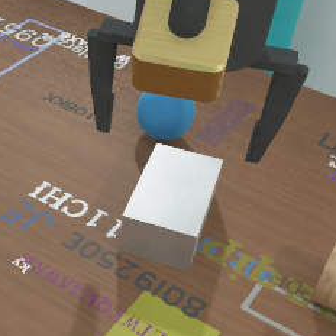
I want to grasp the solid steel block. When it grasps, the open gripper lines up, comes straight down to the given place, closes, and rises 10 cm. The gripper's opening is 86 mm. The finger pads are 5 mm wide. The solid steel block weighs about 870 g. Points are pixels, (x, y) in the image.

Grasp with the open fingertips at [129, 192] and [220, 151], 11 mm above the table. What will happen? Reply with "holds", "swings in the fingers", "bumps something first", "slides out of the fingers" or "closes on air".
slides out of the fingers
